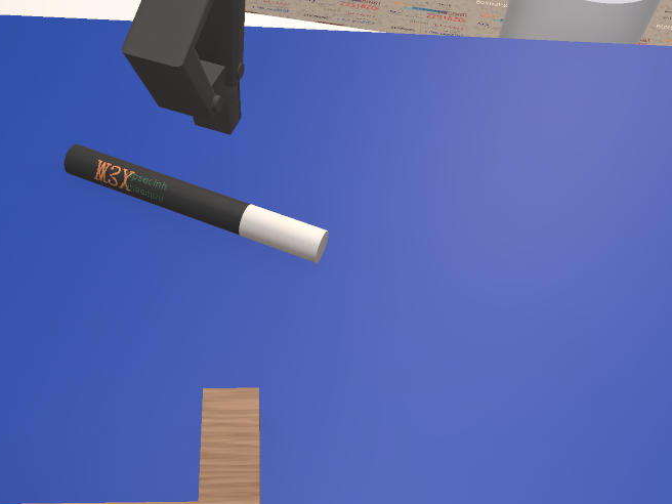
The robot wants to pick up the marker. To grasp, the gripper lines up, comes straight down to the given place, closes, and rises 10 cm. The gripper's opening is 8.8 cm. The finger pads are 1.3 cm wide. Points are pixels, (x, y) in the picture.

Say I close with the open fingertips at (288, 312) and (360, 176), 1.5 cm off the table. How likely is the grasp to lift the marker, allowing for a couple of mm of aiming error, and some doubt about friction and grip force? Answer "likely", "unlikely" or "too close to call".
unlikely
